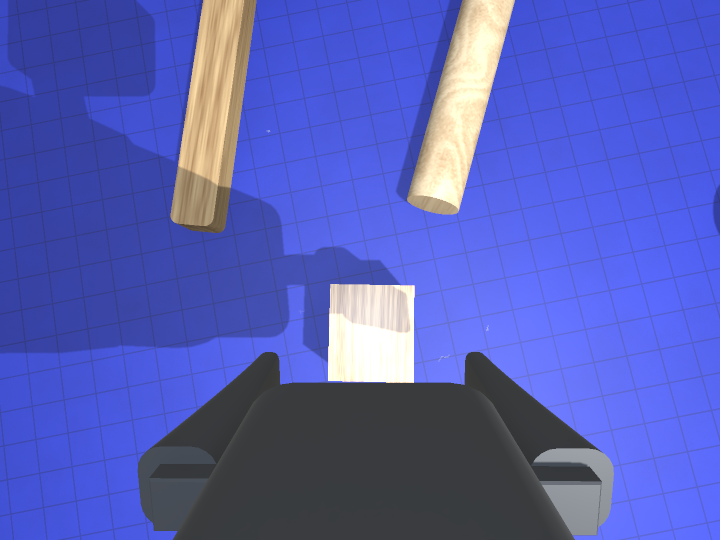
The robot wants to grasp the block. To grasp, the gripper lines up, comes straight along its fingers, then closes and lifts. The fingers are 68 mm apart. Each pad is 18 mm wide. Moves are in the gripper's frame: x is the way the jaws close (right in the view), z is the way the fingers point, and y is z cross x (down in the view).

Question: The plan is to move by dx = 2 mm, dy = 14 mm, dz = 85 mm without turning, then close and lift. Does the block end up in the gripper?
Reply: Yes
